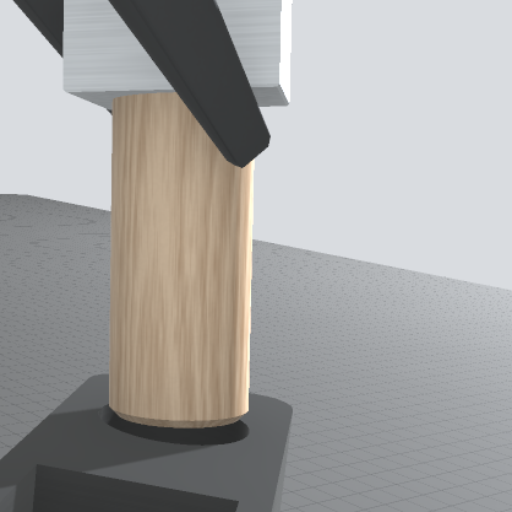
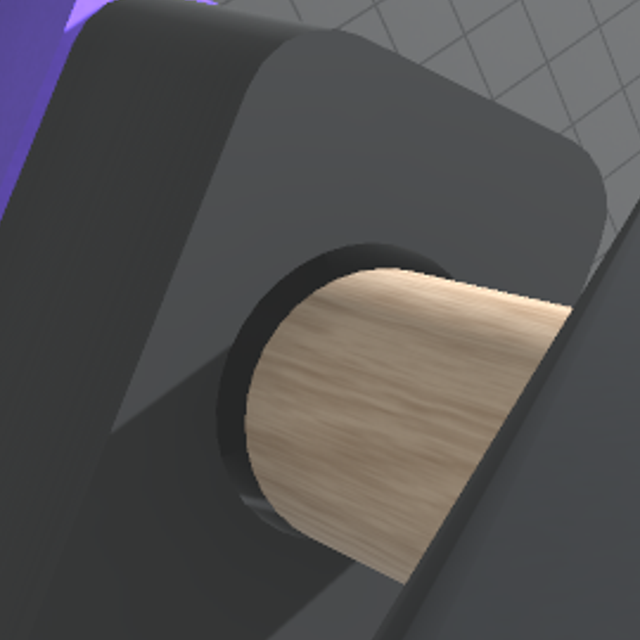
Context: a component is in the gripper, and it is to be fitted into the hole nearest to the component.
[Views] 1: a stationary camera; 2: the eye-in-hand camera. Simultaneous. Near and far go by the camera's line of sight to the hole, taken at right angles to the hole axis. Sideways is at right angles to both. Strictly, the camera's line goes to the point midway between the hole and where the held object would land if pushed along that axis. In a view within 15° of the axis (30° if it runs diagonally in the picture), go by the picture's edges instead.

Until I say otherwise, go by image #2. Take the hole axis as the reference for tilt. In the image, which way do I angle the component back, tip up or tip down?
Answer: Tip up
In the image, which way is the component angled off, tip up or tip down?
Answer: Tip down
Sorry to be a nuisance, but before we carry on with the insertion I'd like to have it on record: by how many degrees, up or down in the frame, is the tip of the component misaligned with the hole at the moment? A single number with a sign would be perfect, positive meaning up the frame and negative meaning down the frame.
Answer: -3°
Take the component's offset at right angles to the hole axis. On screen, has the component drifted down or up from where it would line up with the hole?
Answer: Down
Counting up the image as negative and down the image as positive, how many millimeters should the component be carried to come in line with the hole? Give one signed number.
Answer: -0.6 mm
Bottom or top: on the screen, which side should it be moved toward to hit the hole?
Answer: top
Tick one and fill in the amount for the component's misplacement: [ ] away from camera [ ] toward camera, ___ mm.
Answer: Away from camera, 0.9 mm
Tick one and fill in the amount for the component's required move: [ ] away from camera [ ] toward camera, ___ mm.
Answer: Toward camera, 0.9 mm
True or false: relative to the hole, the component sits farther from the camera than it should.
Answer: True
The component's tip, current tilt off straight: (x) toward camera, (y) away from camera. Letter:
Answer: y
